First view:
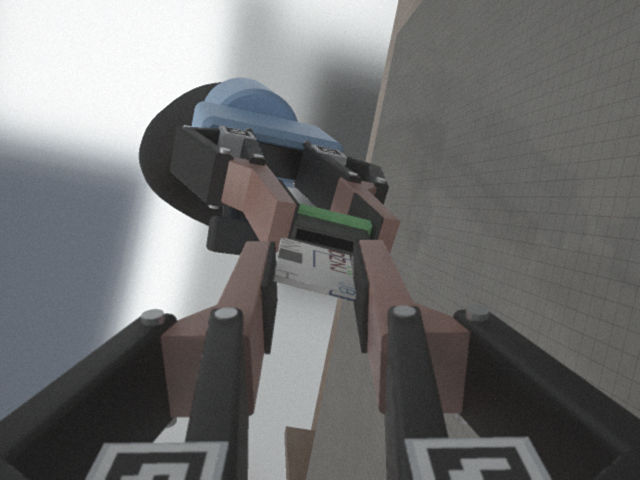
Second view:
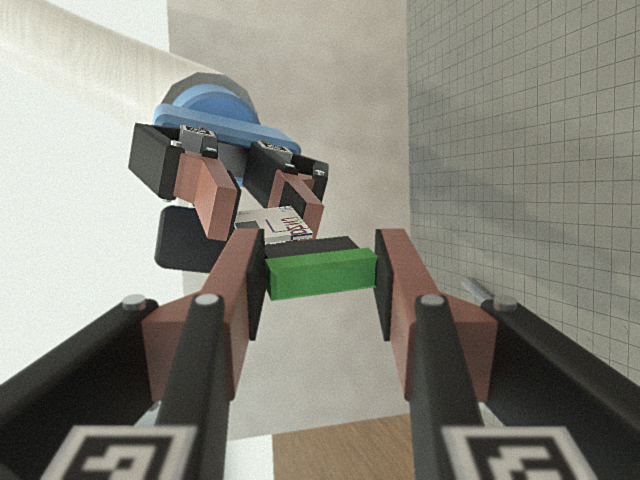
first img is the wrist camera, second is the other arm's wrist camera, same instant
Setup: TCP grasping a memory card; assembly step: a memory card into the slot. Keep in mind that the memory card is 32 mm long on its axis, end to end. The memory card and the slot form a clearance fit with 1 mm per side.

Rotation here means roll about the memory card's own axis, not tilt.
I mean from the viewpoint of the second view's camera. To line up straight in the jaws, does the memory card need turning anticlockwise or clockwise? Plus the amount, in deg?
clockwise, 16°
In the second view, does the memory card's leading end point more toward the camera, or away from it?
toward
